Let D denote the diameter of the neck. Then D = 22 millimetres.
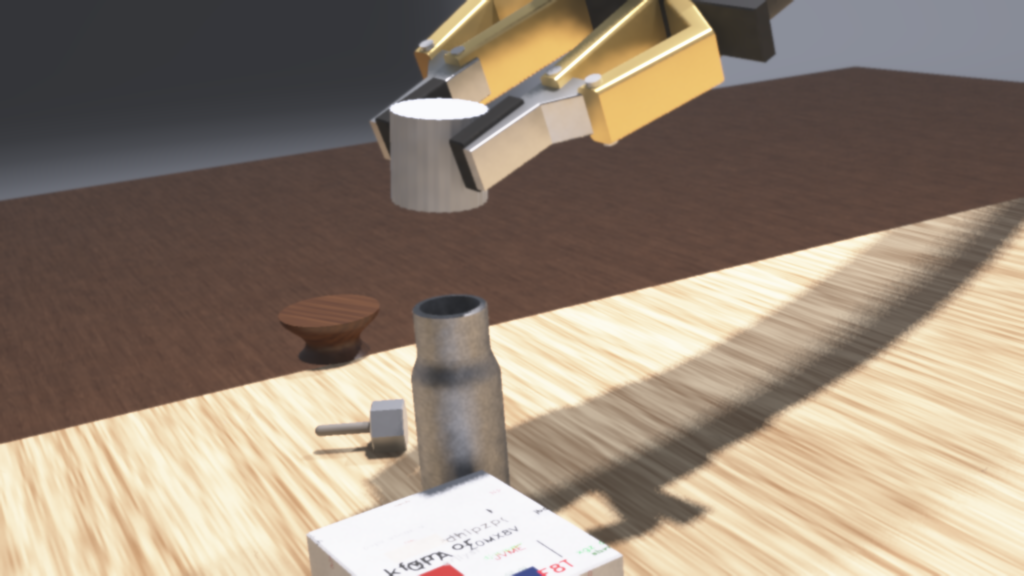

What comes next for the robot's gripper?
Tilt the grasped lid's rear end 5 degrees to the left and 4 degrees further from the camera, pivoting on its leading end. Then slide it straight on.
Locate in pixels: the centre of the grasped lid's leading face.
(439, 198)
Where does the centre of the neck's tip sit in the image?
(449, 305)
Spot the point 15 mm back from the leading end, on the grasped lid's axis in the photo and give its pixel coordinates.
(439, 147)
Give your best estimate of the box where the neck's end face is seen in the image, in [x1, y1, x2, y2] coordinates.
[414, 294, 485, 317]
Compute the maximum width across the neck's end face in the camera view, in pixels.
72
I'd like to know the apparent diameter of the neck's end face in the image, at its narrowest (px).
22
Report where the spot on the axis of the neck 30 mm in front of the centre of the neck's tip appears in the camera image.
(440, 205)
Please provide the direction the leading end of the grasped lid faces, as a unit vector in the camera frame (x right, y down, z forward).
[-0.02, 0.94, 0.35]
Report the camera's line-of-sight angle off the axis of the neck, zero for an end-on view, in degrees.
72
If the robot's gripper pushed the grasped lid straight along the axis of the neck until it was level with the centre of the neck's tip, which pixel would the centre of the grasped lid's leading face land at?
(449, 305)
